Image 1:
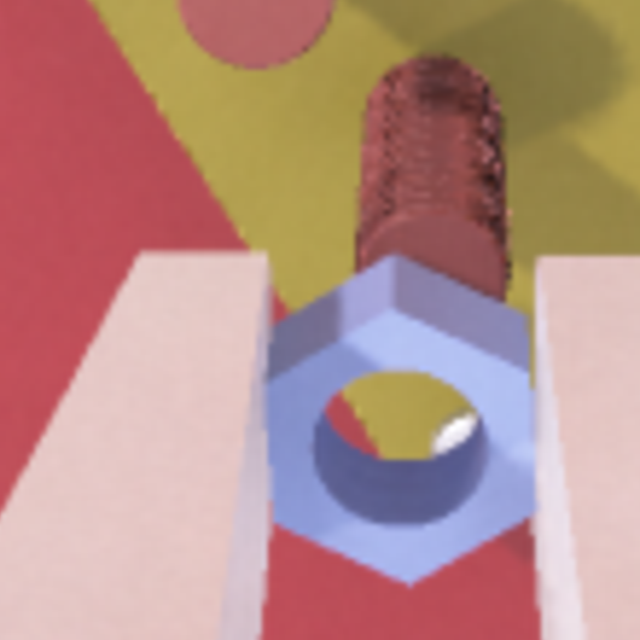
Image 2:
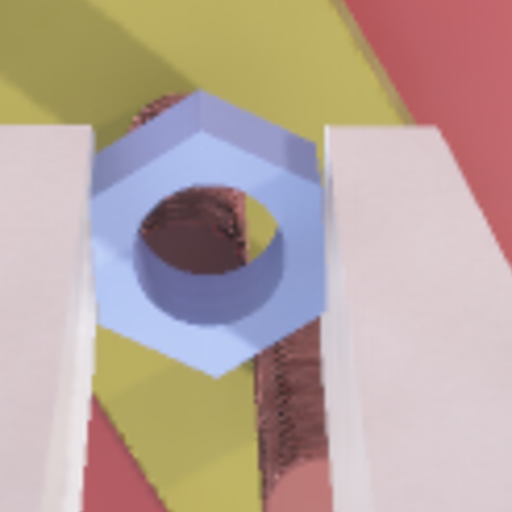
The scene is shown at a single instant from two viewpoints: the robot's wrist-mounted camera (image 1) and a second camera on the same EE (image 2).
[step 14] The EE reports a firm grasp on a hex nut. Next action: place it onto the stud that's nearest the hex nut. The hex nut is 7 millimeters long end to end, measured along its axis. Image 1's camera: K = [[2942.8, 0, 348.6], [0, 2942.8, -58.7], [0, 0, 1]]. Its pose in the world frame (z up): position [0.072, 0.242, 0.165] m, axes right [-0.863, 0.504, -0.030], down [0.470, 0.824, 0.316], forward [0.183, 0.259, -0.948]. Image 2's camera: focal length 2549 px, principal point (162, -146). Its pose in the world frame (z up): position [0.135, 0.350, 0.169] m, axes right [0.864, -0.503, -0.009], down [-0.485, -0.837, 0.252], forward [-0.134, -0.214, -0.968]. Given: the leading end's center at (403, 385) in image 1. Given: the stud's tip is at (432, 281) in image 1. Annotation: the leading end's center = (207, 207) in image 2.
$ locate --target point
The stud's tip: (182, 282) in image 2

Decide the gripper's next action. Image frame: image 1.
Move the hex nut 1 mm to the right and 5 mm toward the viewer. Then guide it straight on.
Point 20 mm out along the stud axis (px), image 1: (430, 475)
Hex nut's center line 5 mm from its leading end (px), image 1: (401, 431)
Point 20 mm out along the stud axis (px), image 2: (182, 444)
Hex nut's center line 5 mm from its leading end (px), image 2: (208, 242)
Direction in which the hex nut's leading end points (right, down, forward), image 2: [0.00, -0.26, 0.97]
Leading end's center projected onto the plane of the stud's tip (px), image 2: (207, 200)
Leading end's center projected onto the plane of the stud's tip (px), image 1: (403, 374)
